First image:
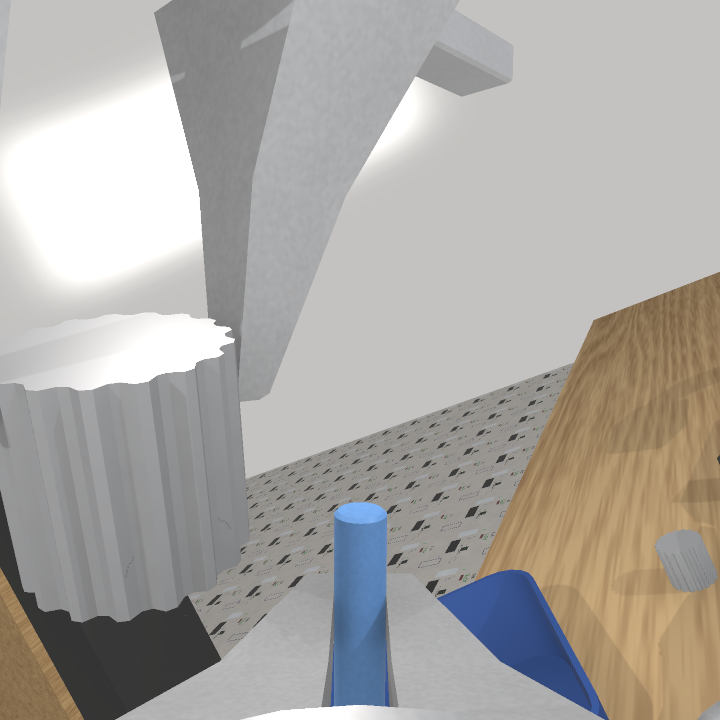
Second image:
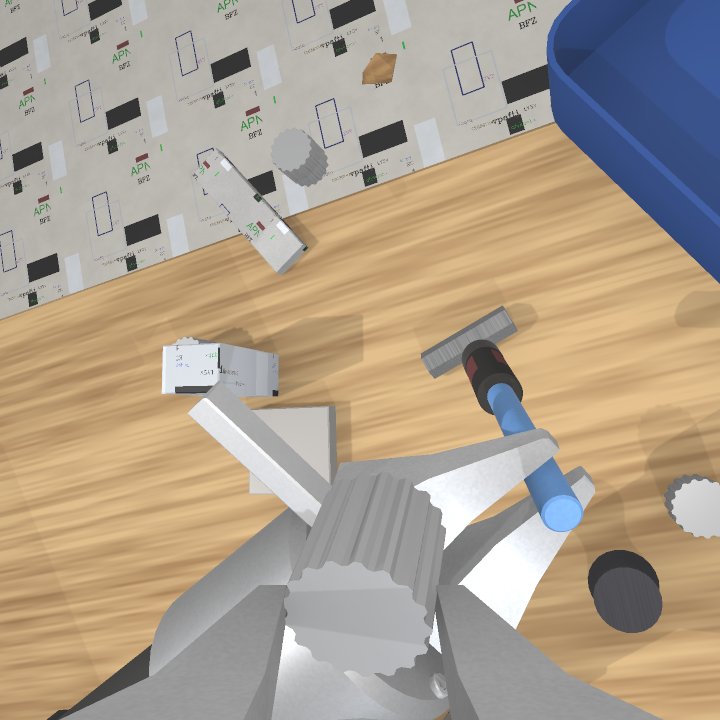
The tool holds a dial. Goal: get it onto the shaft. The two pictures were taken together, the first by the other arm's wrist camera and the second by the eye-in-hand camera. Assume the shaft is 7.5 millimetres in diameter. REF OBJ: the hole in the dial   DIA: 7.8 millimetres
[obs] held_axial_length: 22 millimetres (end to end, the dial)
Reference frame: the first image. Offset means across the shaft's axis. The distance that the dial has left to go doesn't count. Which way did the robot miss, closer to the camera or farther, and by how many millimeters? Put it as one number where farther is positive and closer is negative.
-20 mm

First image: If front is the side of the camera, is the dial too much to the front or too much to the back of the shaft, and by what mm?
Too much to the front, 20 mm.

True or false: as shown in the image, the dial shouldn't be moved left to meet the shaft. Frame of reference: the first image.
True

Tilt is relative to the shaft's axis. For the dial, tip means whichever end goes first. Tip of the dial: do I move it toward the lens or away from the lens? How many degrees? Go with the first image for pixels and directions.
Toward the lens, 13°

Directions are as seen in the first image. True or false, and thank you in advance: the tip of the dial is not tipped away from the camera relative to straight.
False

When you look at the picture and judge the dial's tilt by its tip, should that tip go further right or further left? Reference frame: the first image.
The tip should go further left.
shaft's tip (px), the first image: (360, 510)
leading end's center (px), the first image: (141, 544)
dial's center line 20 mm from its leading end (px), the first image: (114, 364)
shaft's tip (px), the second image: (562, 515)
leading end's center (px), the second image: (382, 524)
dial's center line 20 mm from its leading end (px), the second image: (357, 611)
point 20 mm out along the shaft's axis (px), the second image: (598, 583)
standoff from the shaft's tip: 5 mm
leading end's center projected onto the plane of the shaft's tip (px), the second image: (382, 510)
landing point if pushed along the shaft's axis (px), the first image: (142, 587)
